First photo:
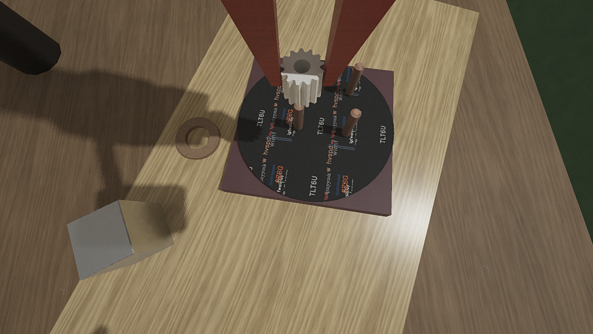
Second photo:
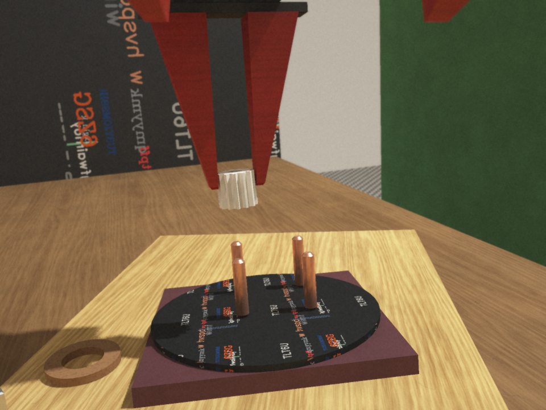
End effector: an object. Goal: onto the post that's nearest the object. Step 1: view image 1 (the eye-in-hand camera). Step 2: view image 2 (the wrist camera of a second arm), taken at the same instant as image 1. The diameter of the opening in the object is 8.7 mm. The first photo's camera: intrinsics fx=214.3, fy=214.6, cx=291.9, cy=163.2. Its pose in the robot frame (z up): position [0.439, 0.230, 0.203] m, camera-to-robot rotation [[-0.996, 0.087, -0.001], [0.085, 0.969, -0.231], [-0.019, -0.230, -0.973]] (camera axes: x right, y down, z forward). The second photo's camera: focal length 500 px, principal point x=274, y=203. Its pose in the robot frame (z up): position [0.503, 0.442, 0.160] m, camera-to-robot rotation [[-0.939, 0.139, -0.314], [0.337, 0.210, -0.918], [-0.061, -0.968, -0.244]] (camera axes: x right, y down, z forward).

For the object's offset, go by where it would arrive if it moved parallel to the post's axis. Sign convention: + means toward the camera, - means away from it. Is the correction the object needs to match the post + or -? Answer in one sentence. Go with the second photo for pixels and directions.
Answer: The correction is -.
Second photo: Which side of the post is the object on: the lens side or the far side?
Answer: the lens side
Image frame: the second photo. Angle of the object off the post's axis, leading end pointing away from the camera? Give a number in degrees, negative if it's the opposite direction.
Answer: +0.8
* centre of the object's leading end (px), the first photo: x=302, y=91
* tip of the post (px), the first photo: x=299, y=104
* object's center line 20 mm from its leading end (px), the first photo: x=302, y=67
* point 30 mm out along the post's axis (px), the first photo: x=300, y=79
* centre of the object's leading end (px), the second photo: x=238, y=205
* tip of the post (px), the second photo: x=238, y=259
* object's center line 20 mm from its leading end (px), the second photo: x=234, y=172
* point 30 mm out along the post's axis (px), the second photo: x=234, y=213
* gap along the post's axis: 37 mm
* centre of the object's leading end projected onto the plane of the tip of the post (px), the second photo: x=243, y=265
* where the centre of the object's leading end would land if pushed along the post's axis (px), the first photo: x=300, y=121
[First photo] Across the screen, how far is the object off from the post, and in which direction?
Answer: 2 mm to the right
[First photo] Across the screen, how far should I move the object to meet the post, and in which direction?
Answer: 2 mm to the left
